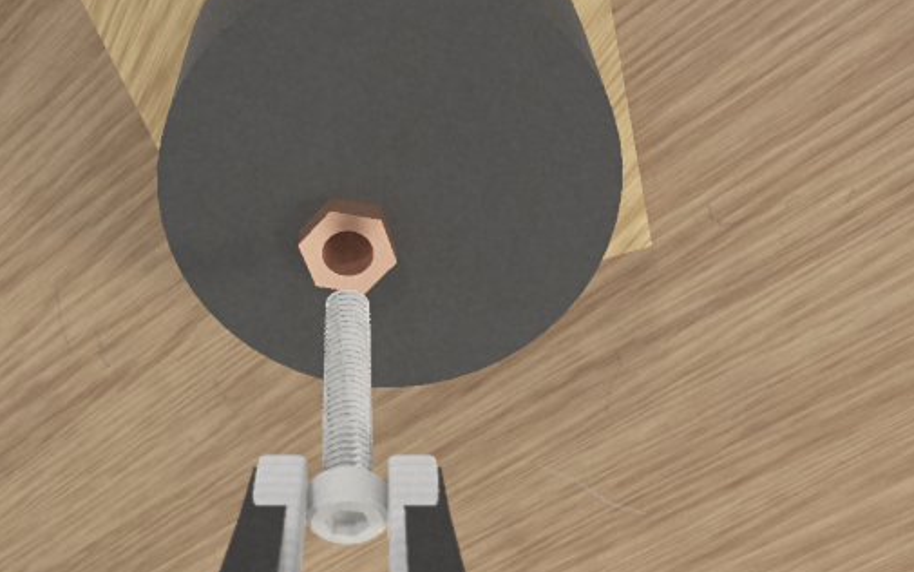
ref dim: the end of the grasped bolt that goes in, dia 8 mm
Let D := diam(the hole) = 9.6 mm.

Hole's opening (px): [347, 253]
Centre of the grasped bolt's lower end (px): [347, 304]
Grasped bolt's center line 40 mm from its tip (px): [347, 482]
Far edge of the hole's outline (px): [347, 276]
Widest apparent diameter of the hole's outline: 52 px
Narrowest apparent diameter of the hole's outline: 45 px
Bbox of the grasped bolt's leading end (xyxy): [325, 288, 369, 320]
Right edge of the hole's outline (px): [373, 254]
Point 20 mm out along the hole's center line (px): [346, 318]
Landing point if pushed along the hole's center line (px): [348, 266]
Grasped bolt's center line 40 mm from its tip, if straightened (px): [344, 459]
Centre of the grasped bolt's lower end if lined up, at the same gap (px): [347, 292]

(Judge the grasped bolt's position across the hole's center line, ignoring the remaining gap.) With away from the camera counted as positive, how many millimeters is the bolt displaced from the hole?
3 mm

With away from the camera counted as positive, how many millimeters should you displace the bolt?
-3 mm

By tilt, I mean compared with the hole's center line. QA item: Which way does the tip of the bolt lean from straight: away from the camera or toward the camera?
The tip leans 7° toward the camera.

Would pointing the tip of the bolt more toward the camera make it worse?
Yes
